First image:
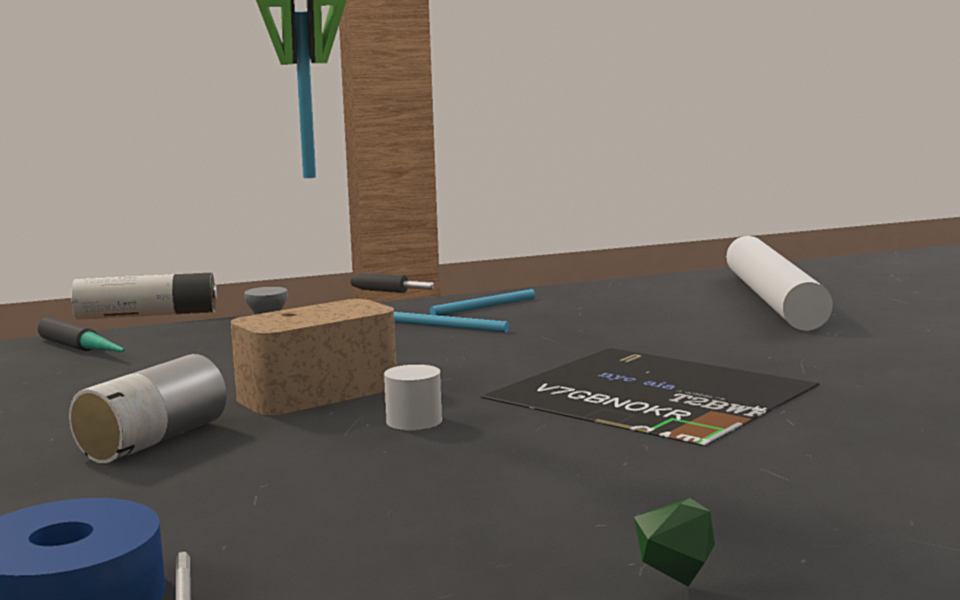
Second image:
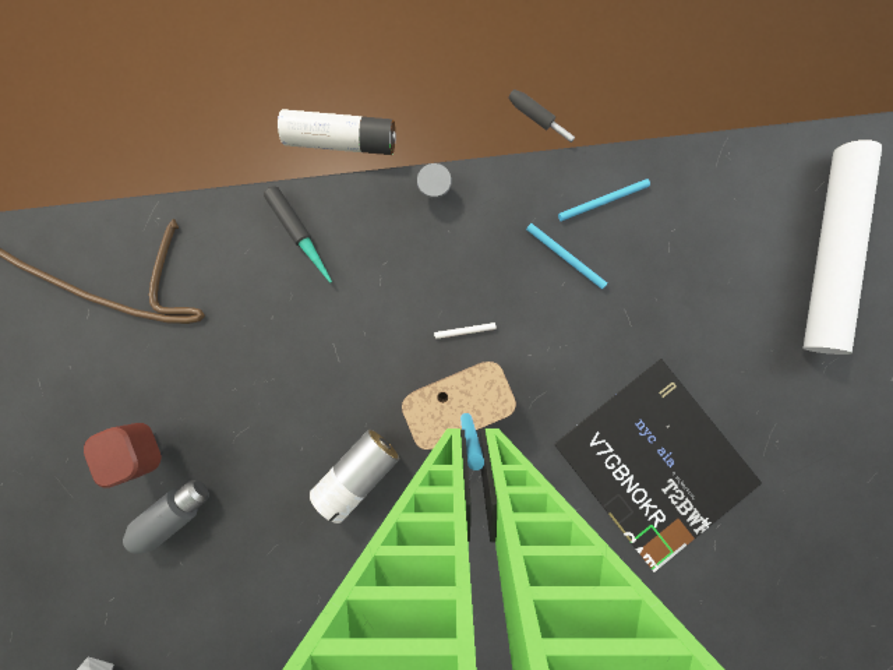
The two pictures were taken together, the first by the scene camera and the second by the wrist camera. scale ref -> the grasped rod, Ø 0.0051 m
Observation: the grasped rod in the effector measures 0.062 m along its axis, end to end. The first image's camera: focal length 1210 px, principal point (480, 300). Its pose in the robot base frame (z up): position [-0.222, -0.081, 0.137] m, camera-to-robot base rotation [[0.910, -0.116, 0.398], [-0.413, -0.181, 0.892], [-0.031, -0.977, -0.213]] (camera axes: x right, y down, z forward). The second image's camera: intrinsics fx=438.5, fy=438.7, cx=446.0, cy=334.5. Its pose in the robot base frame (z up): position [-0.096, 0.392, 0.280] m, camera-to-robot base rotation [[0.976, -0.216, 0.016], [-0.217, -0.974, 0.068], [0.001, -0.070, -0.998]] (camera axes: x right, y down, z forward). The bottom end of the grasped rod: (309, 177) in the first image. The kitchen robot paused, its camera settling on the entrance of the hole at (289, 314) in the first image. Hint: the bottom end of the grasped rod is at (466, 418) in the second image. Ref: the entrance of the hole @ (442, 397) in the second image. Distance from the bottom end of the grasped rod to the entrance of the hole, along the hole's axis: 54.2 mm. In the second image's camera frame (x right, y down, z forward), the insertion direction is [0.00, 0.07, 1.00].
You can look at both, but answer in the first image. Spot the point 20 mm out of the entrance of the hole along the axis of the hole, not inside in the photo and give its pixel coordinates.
(286, 264)
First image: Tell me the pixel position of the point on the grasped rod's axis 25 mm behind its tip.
(305, 111)
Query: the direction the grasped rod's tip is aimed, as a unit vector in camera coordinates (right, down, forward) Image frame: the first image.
[0.01, 0.96, 0.30]
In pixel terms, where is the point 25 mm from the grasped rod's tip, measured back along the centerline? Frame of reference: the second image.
(469, 432)
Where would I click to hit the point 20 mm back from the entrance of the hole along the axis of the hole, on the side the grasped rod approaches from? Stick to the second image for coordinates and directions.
(442, 400)
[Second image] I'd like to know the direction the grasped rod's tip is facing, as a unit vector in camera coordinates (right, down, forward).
[0.00, -0.02, 1.00]
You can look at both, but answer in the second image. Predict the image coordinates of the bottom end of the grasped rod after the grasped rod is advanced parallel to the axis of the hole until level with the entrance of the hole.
(461, 407)
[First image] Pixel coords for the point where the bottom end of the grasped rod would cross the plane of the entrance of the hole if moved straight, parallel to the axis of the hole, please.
(317, 315)
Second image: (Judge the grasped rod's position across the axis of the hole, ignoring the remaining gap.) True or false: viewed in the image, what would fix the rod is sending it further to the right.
False
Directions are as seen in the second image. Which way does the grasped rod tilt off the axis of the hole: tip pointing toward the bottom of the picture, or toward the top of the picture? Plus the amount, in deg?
5° up
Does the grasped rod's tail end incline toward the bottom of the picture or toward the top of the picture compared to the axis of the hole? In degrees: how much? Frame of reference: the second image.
5° down
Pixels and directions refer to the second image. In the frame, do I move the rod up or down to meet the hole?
up
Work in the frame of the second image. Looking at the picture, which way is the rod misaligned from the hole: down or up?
Down
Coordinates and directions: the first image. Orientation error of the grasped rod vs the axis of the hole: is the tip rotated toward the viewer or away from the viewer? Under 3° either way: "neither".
Away
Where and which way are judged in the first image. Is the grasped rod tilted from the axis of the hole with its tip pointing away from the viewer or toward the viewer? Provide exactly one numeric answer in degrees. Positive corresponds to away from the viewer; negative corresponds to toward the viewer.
5
